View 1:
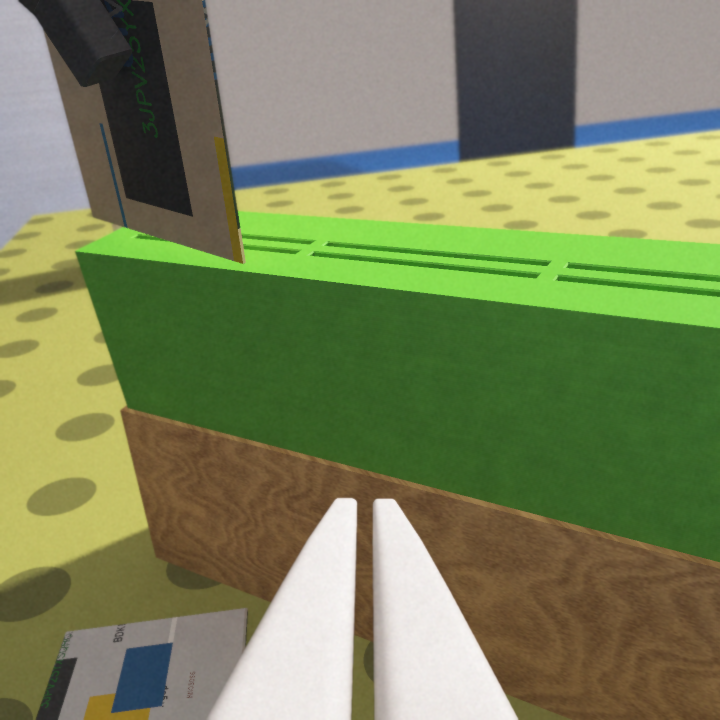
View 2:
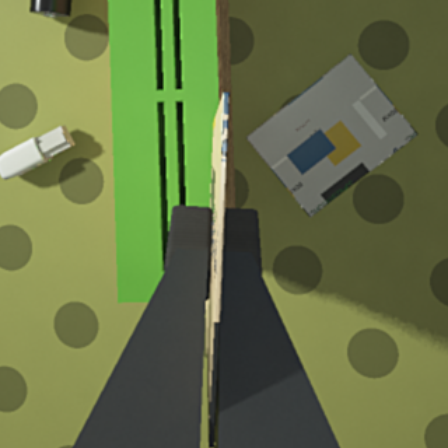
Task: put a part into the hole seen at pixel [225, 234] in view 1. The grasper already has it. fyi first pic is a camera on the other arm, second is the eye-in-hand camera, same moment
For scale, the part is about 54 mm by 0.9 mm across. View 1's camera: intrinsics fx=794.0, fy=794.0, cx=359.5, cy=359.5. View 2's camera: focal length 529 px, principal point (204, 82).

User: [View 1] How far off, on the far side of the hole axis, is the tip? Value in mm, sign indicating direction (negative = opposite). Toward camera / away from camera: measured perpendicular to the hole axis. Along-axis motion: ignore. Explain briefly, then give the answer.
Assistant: View 1: tip at (164, 239), hole at (225, 234)
View 2: tip at (211, 206), hole at (163, 186)
Let g be the gap along the axis, d the offset away from view 1's camera, and s the offset to the right in view 1
s ≈ -15.2 mm
In view 1 it looks 2.0 mm out along the axis: 0.95 g + 0.31 d + 0.01 s = 2.0
In view 2 it looks -1.9 mm out along the axis: 0.21 g + 0.95 d - 0.22 s = -1.9
Solving: g = 4.4 mm, d = -6.5 mm
=> -6.5
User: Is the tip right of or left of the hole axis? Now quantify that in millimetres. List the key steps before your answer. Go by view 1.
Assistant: Tip at (164, 239), hole at (225, 234)
Gap along the axis ≈ 4.4 mm
Pushed straight in, it lands at (168, 255)
Its miss has a component of 60.5 px left
Scale that way ≈ 3.97 px/mm
Offset = 60.5 / 3.97 = 15.2 mm
=> 15.2 mm left
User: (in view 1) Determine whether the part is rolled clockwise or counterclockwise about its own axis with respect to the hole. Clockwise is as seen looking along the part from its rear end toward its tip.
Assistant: Clockwise
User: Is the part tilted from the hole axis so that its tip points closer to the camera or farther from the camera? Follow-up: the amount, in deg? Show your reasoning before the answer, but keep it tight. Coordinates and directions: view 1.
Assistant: If it were straight, the part would be seen about 72° from end-on
It's seen about 66° from end-on
Its rear end leans 72 - 66 = 6° closer to the camera, so its tip points farther from the camera
=> 6 degrees farther
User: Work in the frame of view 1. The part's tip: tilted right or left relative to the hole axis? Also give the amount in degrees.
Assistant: 3 degrees left
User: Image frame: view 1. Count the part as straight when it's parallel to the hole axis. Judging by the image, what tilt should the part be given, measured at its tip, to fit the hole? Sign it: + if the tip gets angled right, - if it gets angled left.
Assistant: 3°
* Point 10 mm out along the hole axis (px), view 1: (217, 197)
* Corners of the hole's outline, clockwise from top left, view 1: (147, 229), (153, 226), (314, 240), (309, 243)
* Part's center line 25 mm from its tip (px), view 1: (142, 140)
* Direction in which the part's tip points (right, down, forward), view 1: [0.06, 0.83, 0.56]
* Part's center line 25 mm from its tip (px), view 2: (212, 215)
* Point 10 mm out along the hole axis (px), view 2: (160, 192)
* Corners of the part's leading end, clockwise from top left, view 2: (213, 125), (216, 125), (209, 289), (206, 289)
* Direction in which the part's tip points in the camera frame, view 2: [0.00, 0.13, 0.99]
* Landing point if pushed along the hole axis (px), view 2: (211, 203)
